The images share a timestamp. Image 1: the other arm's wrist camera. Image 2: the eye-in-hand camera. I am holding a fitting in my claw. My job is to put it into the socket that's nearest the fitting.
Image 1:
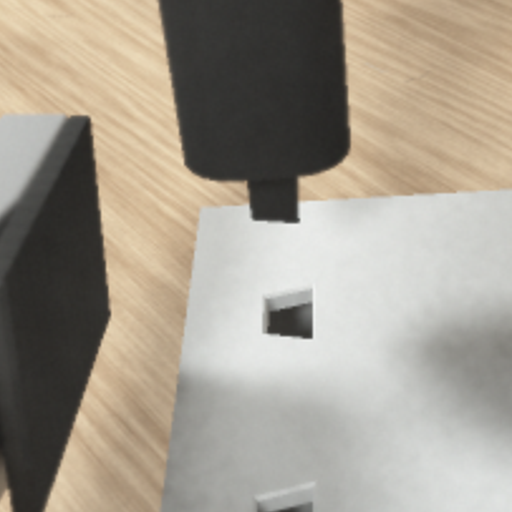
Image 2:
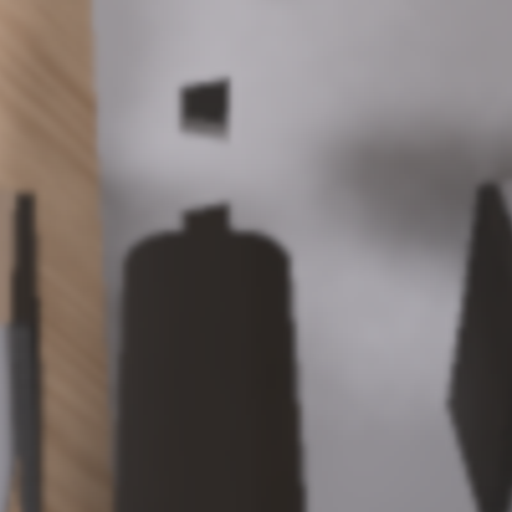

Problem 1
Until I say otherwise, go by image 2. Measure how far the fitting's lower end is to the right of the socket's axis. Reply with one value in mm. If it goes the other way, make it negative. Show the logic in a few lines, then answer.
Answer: Tip at (206, 229), socket at (205, 110)
Gap along the axis ≈ 16.6 mm
Pushed straight in, it lands at (205, 121)
Its miss has a component of 0.4 px to the left
Scale that way ≈ 9.27 px/mm
Offset = 0.4 / 9.27 = 0.0 mm
Answer: 0.0
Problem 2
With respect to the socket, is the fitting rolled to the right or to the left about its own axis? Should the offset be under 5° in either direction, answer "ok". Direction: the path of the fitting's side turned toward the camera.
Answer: ok
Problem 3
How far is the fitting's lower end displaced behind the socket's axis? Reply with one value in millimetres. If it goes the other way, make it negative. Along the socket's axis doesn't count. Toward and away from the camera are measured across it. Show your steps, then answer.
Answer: Image 2: tip at (206, 229), socket at (205, 110)
Image 1: tip at (275, 203), socket at (289, 312)
Let g be the gap along the axis, d the offset away from image 2's camera, and s the offset to the right in image 2
s ≈ 0.0 mm
In image 2 it looks 12.0 mm out along the axis: 0.65 g + 0.76 d = 12.0
In image 1 it looks 11.4 mm out along the axis: 0.75 g - 0.66 d - 0.04 s = 11.4
Solving: g = 16.6 mm, d = 1.6 mm
Answer: 1.6
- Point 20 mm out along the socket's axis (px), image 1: (273, 167)
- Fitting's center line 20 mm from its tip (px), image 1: (256, 31)
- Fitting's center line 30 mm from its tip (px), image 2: (209, 469)
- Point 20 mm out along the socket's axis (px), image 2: (207, 242)
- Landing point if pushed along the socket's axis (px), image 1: (288, 321)
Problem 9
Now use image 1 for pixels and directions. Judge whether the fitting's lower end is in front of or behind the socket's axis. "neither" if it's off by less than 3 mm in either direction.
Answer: neither
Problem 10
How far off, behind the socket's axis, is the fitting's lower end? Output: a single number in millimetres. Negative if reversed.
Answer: -1.6
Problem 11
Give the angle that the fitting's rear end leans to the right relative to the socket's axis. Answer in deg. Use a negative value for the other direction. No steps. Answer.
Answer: 0
